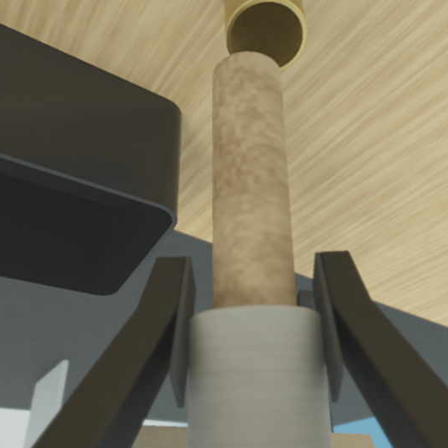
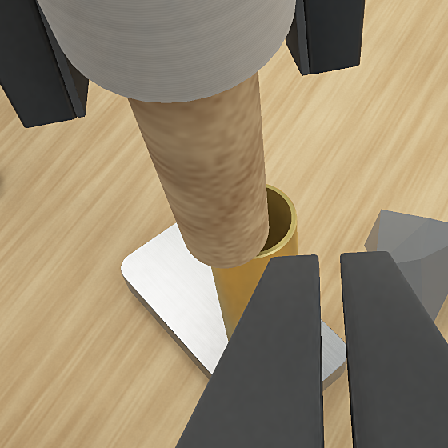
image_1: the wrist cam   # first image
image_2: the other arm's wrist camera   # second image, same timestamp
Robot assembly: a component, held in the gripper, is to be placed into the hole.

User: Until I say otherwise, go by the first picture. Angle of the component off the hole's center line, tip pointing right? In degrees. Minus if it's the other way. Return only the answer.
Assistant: 2

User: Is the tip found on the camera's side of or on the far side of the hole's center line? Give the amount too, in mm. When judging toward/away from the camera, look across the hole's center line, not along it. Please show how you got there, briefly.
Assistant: The first picture: tip at (246, 73), hole at (266, 38)
The second picture: tip at (226, 231), hole at (249, 218)
Let g be the gap along the axis, d the offset away from the first picture's camera, and s the offset to the right in the first picture
s ≈ -7.0 mm
In the first picture it looks 8.5 mm out along the axis: 0.54 g + 0.84 d + 0.04 s = 8.5
In the second picture it looks -2.5 mm out along the axis: 0.6 g - 0.79 d + 0.12 s = -2.5
Solving: g = 6.0 mm, d = 6.6 mm
=> 6.6 mm to the far side

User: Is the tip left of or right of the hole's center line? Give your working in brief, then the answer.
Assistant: Tip at (246, 73), hole at (266, 38)
Gap along the axis ≈ 6.0 mm
Pushed straight in, it lands at (245, 61)
Its miss has a component of 22.9 px left
Scale that way ≈ 3.26 px/mm
Offset = 22.9 / 3.26 = 7.0 mm
=> left

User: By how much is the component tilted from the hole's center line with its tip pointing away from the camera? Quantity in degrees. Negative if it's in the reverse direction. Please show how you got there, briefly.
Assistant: If it were straight, the component would be seen about 36° from end-on
It's seen about 48° from end-on
Its tail end leans 48 - 36 = 12° away from the camera, so its tip points towards the camera
=> -12

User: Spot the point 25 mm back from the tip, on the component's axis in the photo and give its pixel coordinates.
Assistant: (249, 142)

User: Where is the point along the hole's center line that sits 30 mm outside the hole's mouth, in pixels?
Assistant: (274, 106)

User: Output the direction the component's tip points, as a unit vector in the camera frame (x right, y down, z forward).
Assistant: [-0.03, -0.94, 0.34]

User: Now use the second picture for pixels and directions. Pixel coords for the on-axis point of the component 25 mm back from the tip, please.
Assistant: (215, 182)

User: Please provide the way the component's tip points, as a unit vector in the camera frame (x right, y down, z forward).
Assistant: [0.01, 0.32, 0.95]

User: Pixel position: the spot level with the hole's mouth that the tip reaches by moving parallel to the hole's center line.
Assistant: (228, 244)
